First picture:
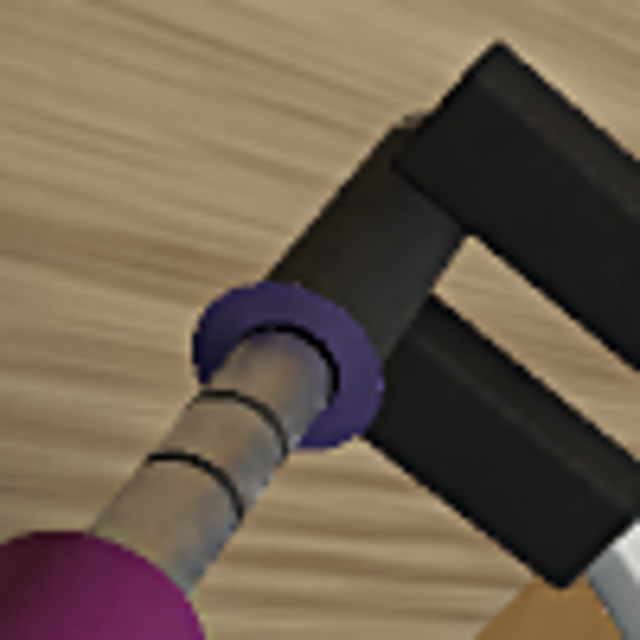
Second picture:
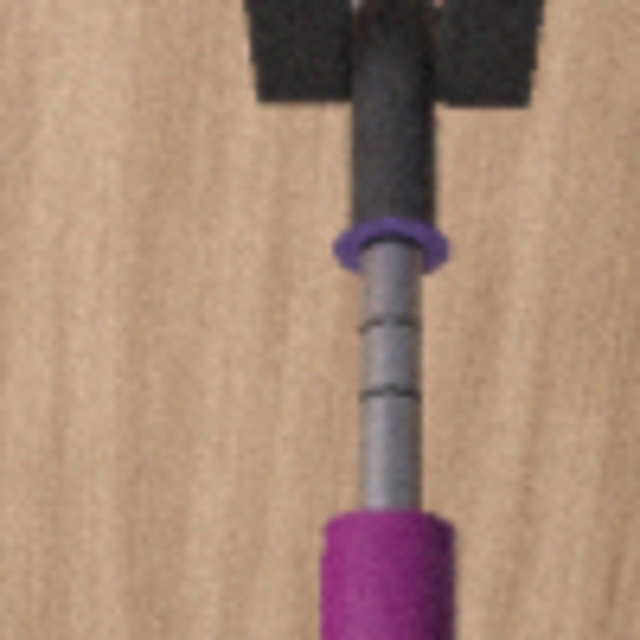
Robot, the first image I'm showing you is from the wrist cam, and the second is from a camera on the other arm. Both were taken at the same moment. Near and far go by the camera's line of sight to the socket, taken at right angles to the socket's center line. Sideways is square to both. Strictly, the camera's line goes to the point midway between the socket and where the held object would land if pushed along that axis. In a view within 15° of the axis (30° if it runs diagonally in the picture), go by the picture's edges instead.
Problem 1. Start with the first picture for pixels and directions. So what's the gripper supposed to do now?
It's lined up and straight, so guide it straight in.
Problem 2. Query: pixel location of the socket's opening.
(287, 368)
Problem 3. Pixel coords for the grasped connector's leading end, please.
(286, 368)
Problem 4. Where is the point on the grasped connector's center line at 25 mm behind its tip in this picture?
(126, 579)
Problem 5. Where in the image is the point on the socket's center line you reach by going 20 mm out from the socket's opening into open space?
(164, 531)
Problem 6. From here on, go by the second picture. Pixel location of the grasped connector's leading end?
(391, 251)
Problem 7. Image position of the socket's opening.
(392, 250)
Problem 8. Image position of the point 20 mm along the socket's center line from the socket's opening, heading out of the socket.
(391, 430)
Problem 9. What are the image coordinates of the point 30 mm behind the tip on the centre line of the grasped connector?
(389, 531)
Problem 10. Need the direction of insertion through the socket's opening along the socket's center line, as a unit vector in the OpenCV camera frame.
[0.01, -0.90, 0.43]
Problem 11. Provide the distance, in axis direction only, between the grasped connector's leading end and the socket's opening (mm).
0.2 mm
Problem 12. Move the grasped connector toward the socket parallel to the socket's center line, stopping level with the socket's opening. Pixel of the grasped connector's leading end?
(391, 250)
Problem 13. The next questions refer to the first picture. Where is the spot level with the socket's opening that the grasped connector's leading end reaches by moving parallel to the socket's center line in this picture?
(287, 367)
